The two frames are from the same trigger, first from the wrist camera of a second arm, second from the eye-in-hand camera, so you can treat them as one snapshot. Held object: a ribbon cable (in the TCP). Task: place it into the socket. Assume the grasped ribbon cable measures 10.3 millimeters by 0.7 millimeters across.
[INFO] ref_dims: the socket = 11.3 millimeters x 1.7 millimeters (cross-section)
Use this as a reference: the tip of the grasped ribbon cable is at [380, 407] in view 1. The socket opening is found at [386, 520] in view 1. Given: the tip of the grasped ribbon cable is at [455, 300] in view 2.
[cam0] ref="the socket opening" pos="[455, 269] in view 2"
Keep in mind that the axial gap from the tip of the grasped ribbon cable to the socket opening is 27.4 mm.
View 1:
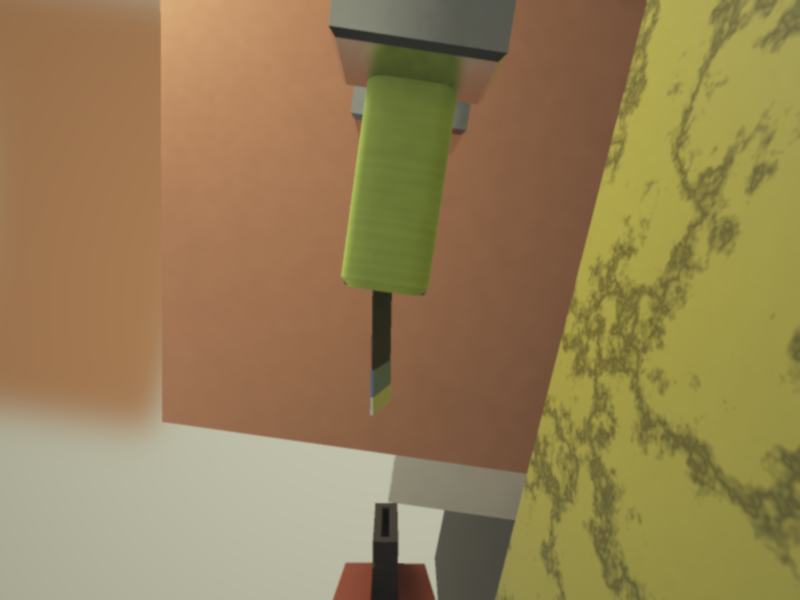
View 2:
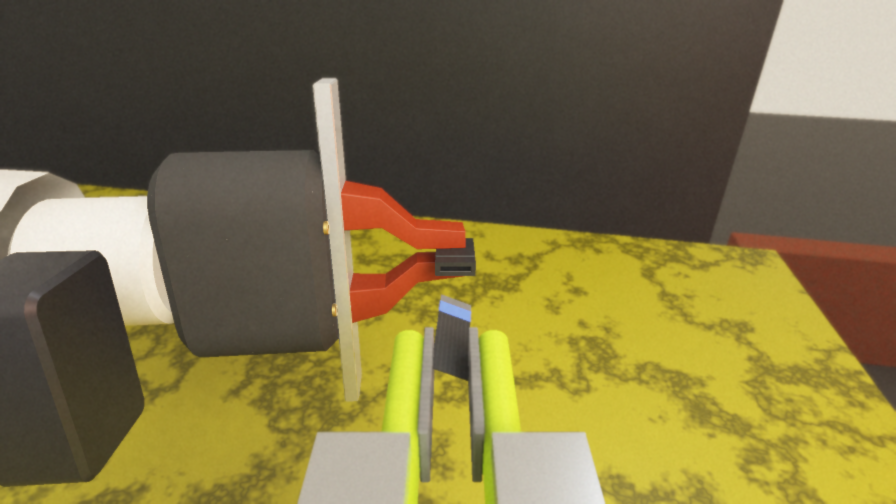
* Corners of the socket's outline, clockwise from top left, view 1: [382, 507], [389, 507], [389, 536], [381, 536]
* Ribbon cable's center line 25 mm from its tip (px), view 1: [382, 299]
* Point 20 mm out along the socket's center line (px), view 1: [387, 438]
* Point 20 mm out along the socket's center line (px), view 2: [455, 294]
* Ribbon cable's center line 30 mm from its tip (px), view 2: [451, 354]
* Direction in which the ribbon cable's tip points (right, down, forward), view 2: [0.05, -0.39, 0.92]
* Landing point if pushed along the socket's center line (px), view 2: [455, 264]
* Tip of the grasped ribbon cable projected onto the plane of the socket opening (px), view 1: [378, 520]
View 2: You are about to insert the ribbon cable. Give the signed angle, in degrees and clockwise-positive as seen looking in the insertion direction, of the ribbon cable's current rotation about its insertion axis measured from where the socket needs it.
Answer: +21°
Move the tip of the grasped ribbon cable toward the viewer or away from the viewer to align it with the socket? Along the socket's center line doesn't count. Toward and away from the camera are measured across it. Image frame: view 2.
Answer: Away
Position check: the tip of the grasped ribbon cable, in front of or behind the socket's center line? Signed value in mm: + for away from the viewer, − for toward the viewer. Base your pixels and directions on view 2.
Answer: -1.7
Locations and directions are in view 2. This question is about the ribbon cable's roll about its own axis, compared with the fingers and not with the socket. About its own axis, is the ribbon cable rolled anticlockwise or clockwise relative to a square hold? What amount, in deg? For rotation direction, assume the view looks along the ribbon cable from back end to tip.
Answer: Clockwise, 21°
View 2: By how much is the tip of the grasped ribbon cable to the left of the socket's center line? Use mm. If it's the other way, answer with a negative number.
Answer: 0.0
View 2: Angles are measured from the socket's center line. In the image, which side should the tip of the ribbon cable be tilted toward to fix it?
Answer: Left
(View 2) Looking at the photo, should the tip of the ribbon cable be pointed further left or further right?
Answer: It should be pointed further left.
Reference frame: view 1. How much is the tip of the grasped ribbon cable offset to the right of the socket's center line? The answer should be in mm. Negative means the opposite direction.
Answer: -1.7
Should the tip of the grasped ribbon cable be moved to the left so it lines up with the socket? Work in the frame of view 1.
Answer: No
